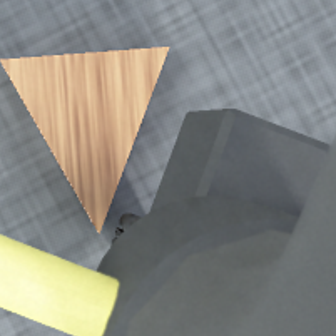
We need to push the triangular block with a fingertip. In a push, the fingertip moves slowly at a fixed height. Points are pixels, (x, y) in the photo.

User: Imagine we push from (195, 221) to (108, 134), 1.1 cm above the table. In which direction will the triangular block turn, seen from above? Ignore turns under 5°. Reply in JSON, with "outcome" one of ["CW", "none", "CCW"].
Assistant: {"outcome": "none"}
